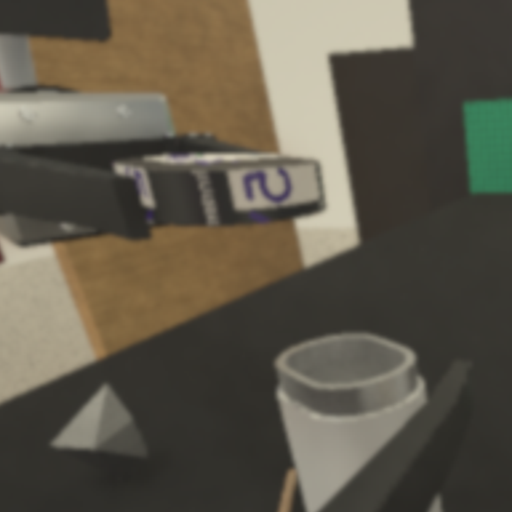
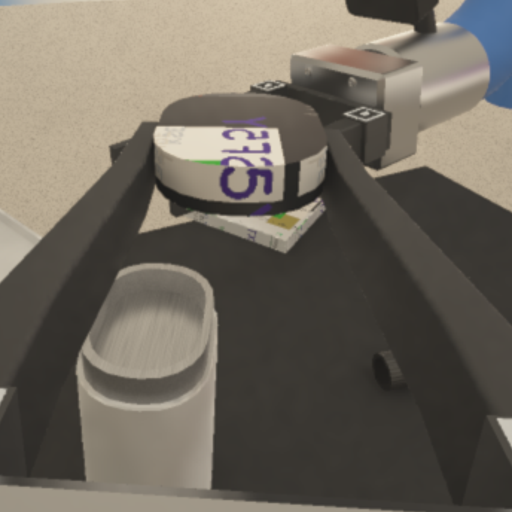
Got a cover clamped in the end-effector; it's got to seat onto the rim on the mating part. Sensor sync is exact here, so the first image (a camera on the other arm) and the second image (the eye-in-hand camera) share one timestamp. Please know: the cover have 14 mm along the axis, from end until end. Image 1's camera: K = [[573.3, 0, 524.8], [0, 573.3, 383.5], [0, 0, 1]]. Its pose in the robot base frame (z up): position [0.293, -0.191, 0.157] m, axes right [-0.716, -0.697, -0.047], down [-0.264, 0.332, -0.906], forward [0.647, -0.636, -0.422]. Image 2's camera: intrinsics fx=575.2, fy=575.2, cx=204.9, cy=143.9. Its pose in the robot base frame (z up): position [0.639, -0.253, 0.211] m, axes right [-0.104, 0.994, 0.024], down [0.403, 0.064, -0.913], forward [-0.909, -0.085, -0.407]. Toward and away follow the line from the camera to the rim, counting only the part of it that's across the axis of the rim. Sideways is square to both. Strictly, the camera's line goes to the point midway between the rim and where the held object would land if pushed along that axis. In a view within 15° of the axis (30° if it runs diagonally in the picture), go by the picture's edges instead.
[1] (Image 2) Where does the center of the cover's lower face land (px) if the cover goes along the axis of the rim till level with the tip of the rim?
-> (230, 321)
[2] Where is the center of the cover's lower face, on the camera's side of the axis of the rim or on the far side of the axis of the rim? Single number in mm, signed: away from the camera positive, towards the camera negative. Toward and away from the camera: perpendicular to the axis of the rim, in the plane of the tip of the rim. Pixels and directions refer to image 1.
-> -10.3
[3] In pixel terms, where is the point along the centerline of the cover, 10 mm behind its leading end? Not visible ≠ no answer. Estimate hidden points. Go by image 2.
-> (239, 135)
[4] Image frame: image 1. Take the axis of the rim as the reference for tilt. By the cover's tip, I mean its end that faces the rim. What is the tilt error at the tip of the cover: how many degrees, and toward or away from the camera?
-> 2° away from the camera
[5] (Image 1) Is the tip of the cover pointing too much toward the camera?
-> No
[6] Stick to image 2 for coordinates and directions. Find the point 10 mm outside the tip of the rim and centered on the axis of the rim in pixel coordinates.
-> (150, 289)
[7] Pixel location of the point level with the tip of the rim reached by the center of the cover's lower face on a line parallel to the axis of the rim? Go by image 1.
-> (273, 382)
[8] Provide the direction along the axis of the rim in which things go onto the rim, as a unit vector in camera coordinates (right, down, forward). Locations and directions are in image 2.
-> [-0.02, 0.91, 0.41]
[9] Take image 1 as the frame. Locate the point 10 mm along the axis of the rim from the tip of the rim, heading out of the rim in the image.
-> (340, 333)
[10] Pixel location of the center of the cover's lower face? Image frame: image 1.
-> (229, 209)
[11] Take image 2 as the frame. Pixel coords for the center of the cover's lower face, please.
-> (238, 166)
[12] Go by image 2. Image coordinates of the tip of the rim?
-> (150, 313)
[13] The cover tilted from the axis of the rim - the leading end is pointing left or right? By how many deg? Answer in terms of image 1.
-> Left, 2°
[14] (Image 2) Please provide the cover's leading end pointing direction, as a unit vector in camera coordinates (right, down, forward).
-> [0.00, 0.93, 0.36]
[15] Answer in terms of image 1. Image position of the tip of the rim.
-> (345, 358)
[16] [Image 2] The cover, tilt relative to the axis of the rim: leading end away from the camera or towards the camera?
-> Towards
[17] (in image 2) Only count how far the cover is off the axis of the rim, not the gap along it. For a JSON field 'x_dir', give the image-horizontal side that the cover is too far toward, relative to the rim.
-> right
